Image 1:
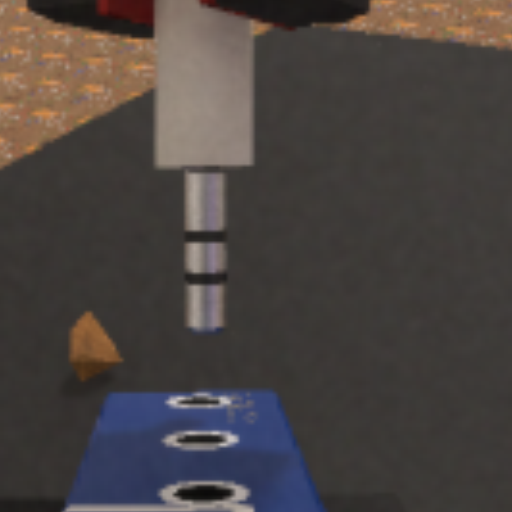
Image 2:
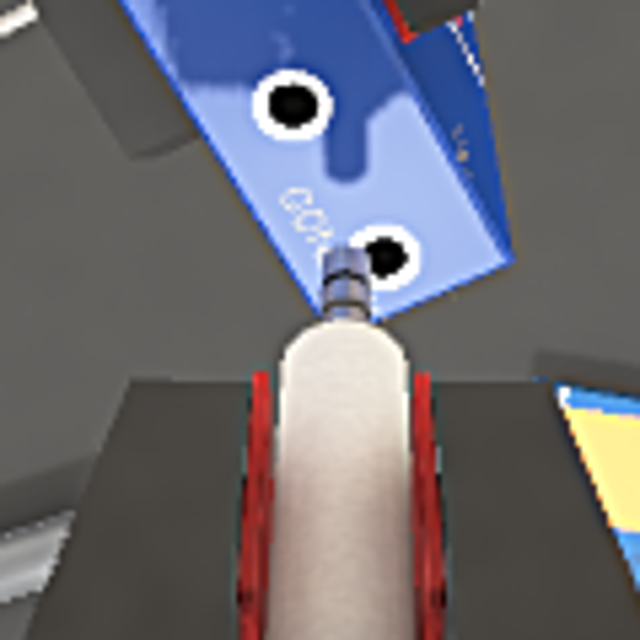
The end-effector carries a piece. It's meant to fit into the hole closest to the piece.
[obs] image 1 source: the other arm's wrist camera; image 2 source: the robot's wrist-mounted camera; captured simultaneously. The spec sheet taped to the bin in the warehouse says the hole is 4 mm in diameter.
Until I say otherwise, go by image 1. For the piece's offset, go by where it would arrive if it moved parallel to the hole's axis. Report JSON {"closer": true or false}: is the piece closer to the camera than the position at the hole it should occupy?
{"closer": true}

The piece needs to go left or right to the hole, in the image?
Left

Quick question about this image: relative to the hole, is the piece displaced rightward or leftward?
It's displaced rightward.

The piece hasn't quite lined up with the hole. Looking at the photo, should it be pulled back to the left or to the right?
It should be pulled back to the left.
